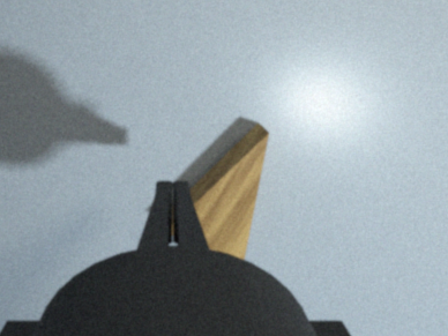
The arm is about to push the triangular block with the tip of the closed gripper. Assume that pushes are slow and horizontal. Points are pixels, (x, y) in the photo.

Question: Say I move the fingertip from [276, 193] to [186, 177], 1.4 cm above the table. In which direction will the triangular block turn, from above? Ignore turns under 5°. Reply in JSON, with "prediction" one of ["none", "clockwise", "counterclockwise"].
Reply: {"prediction": "counterclockwise"}
